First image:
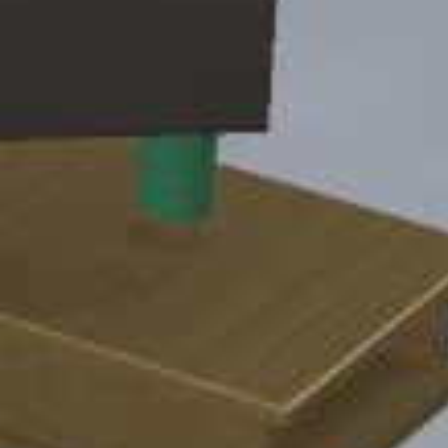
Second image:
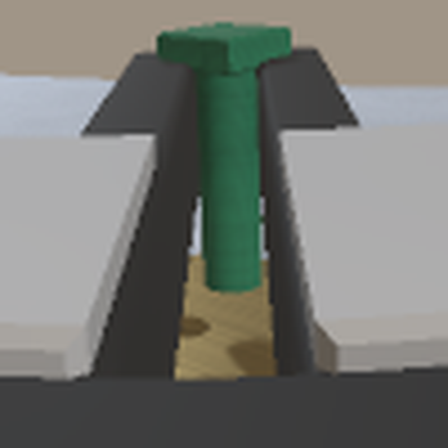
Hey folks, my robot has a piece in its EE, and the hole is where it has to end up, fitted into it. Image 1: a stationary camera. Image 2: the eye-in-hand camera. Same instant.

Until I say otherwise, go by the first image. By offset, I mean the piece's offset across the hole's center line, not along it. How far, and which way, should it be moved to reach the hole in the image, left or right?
1.3 mm left

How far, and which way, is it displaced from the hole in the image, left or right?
1.3 mm right

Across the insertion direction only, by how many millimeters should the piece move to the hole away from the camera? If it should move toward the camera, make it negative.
+8.3 mm

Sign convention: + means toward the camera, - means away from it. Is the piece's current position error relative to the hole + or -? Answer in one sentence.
The error is +.
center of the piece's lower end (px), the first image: (175, 205)
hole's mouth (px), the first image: (163, 235)
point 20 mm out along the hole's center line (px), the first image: (172, 86)
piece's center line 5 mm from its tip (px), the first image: (177, 167)
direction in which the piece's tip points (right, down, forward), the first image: [-0.03, 0.87, 0.48]
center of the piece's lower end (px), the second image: (233, 282)
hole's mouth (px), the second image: (180, 326)
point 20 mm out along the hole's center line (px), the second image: (179, 210)
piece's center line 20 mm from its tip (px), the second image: (228, 162)
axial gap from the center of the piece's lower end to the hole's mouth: 8.1 mm
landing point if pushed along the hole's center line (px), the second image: (232, 328)
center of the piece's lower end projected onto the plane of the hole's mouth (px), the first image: (171, 266)
